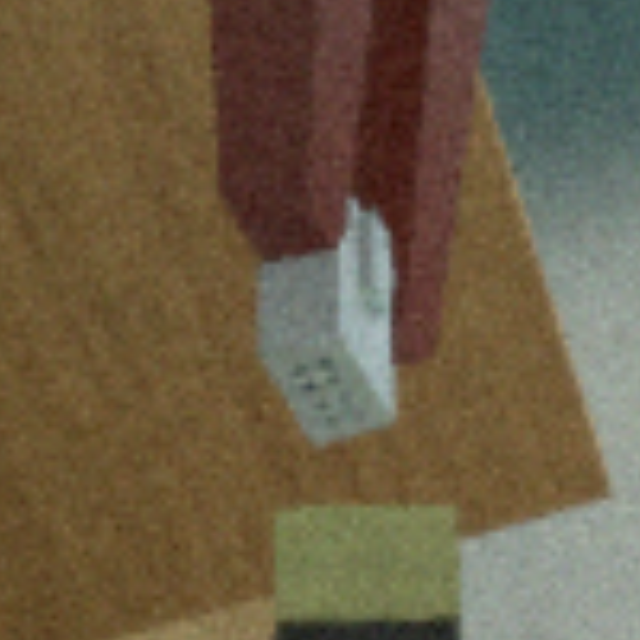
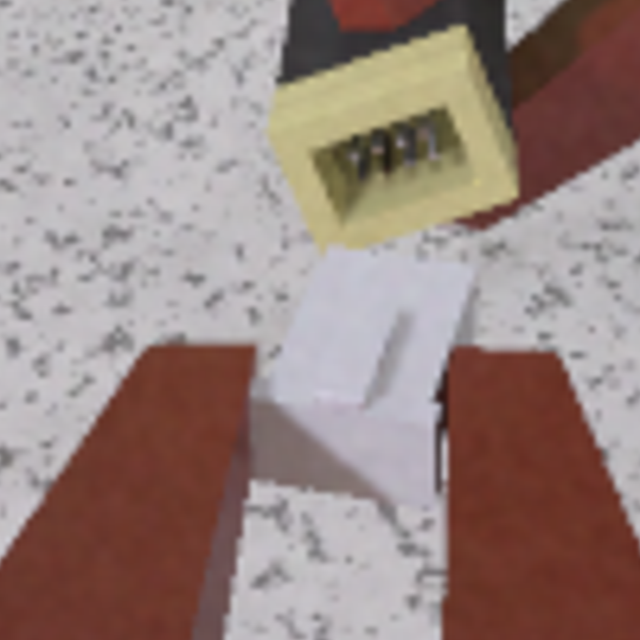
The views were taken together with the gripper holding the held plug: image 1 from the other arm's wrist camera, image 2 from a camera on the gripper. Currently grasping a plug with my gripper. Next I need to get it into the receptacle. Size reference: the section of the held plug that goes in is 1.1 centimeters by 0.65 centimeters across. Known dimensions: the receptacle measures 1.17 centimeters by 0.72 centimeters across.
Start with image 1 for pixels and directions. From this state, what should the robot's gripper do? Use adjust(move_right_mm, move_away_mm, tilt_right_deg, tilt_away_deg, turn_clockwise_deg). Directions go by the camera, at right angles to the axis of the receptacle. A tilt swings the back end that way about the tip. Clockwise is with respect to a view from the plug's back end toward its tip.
adjust(3.0, -0.1, 1, -14, -21)
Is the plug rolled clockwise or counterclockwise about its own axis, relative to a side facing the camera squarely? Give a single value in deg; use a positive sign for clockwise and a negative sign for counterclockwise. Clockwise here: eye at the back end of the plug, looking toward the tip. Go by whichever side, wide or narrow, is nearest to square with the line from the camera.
22.0
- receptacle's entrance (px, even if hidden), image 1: (367, 556)
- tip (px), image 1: (327, 392)
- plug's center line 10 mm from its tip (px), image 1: (327, 297)
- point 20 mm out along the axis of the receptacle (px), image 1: (367, 312)
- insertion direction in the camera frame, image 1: [0.05, 0.81, -0.59]
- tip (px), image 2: (402, 289)
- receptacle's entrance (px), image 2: (393, 166)
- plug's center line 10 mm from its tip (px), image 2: (367, 381)
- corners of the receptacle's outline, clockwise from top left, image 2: (307, 151), (447, 104), (478, 181), (340, 226)
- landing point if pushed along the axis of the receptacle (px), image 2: (406, 198)
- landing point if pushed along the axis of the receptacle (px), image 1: (325, 557)
